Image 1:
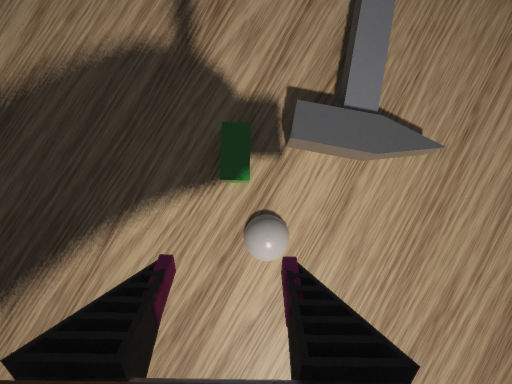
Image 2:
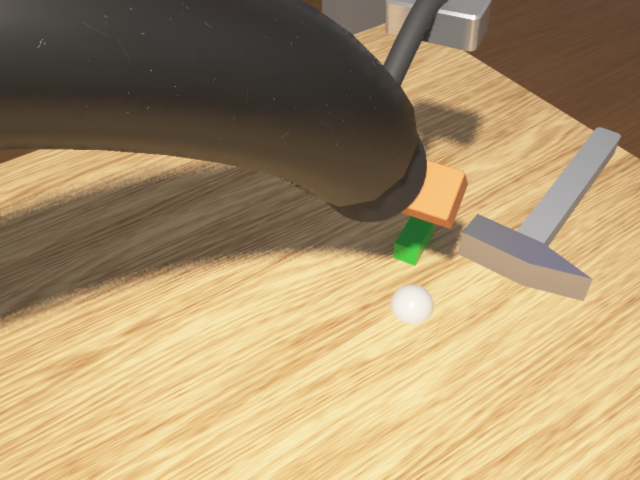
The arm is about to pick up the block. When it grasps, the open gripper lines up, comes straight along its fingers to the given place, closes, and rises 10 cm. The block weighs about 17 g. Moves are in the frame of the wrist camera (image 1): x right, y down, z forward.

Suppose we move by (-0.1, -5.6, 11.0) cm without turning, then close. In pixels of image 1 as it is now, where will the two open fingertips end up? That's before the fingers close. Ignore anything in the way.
(212, 158) and (268, 159)

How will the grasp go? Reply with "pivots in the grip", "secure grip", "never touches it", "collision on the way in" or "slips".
secure grip

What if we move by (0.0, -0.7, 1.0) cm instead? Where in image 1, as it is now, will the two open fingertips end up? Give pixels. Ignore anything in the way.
(181, 241) and (279, 243)

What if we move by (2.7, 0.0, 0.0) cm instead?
(239, 262) and (345, 264)

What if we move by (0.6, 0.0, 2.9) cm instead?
(202, 249) and (288, 250)

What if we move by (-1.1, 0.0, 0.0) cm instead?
(148, 262) and (255, 264)

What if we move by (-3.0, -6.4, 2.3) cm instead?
(127, 121) and (216, 123)

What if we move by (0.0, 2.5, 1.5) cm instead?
(184, 307) and (278, 309)

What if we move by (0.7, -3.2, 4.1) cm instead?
(208, 187) and (288, 188)

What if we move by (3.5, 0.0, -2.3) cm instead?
(261, 279) and (392, 281)
